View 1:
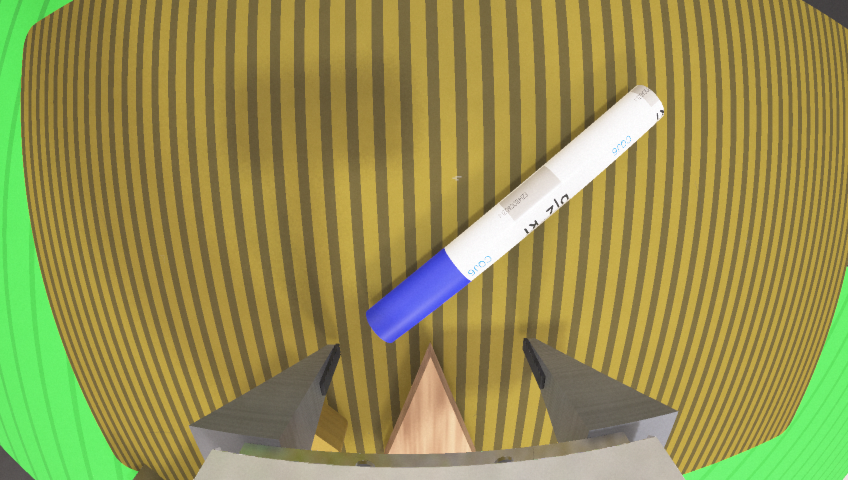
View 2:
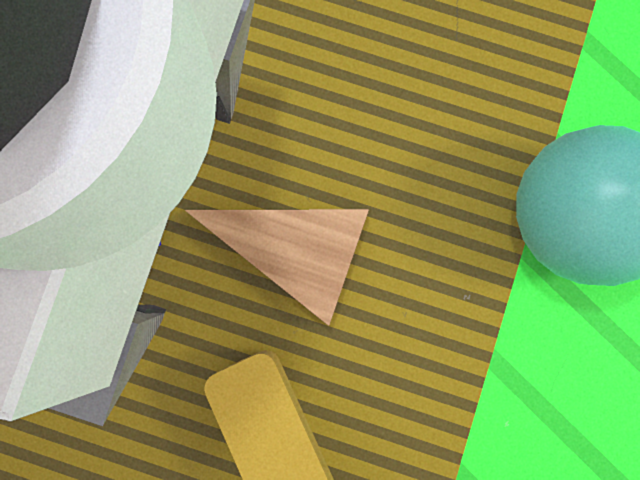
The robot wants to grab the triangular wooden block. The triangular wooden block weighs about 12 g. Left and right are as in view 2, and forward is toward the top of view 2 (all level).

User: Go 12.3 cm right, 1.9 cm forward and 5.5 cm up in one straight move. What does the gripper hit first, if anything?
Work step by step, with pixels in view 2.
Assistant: Path of the gripper's tip: (191, 213) to (547, 127)
Height above the table: 0.4 cm to 5.9 cm
Nothing is in the way.
Answer: Nothing
